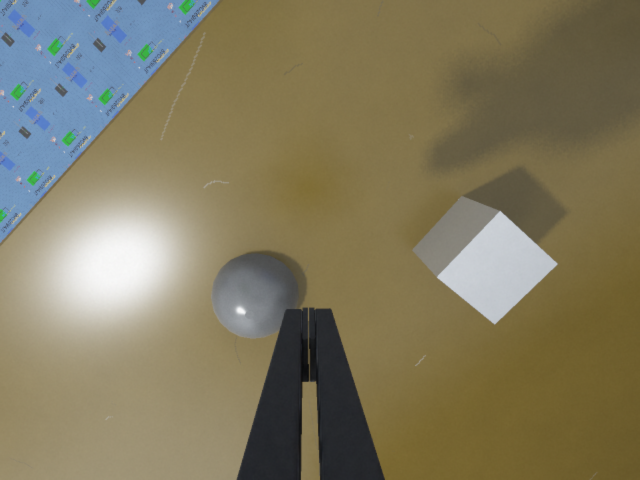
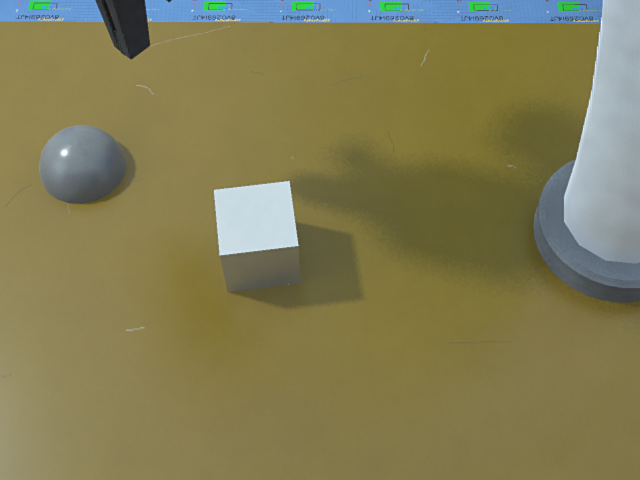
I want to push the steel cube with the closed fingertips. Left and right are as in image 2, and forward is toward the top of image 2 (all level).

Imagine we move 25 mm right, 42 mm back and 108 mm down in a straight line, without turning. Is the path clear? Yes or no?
No
